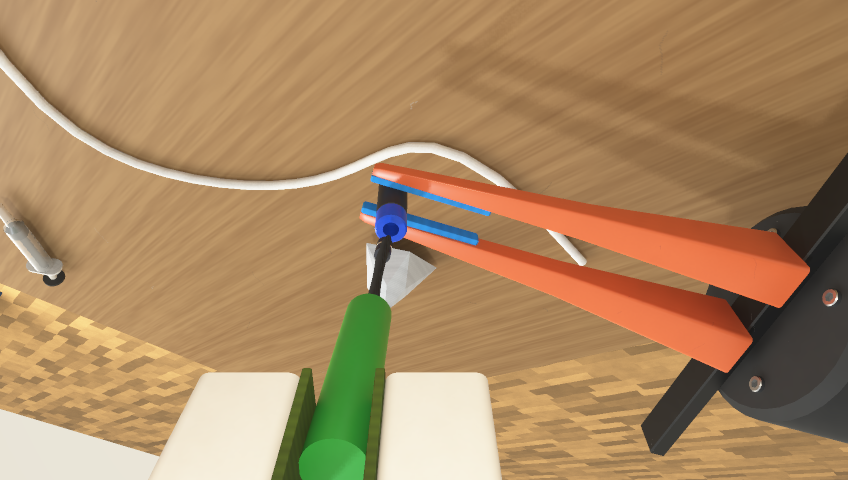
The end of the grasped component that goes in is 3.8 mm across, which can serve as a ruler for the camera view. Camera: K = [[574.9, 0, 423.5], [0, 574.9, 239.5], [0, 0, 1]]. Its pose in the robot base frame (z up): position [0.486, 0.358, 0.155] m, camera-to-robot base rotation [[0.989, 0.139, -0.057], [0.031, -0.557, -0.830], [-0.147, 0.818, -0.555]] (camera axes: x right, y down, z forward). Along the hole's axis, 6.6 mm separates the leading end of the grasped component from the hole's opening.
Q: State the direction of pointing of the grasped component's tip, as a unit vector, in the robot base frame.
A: [-0.09, -0.61, -0.79]

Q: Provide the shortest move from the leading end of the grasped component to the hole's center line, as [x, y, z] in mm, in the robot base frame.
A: [1.3, 0.0, -0.2]

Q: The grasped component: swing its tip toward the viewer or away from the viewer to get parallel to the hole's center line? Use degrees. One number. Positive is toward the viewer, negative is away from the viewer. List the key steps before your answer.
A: Tip at [384, 243]
50 mm back along its center line: [362, 344]
If it were straight, that would be at [374, 400]
The difference has a component of 49.7 px toward the viewer
At about 4.28 px/mm, that's 49.7 / 4.28 = 11.6 mm
Its back end leans asin(11.6 / 50) = 13° that way, so its tip points away from the viewer
Final answer: 13

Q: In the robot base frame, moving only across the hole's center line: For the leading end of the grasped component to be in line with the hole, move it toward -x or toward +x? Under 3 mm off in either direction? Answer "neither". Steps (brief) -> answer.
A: Move to the right ≈ 1.3 mm, along [0.99, -0.05, -0.13]
Move away from the viewer ≈ -0.1 mm, along [0.01, -0.91, 0.41]
x: 1.3 × 0.99 + -0.1 × 0.01 = 1.3 mm
Final answer: neither

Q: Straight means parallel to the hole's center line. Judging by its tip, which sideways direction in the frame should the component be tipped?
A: Left

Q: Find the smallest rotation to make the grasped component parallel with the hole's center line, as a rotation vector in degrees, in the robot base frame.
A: [13, 2, -3]

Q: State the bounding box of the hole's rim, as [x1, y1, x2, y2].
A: [382, 222, 399, 236]

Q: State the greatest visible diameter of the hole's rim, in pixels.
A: 16 px

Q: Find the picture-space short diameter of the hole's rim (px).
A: 14 px

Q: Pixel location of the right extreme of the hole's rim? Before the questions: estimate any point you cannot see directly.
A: [399, 230]

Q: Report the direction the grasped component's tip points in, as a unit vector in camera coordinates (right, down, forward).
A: [0.01, -0.32, 0.95]

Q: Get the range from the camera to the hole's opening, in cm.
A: 14.7 cm

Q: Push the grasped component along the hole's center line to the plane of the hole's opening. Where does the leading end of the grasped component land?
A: [385, 229]
